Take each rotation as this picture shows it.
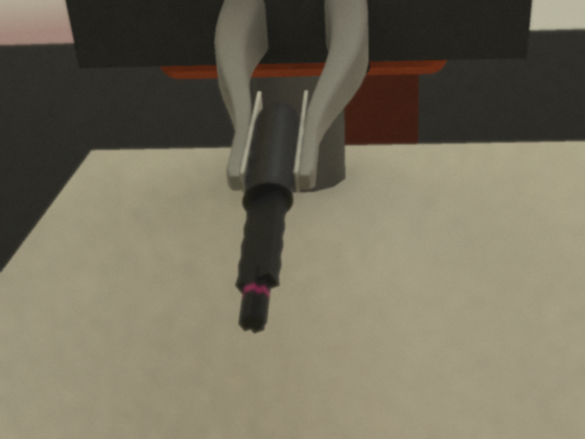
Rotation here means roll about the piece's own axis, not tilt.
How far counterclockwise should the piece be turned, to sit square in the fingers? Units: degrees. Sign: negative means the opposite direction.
-26
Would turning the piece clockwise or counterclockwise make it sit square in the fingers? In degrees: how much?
Clockwise, 26°
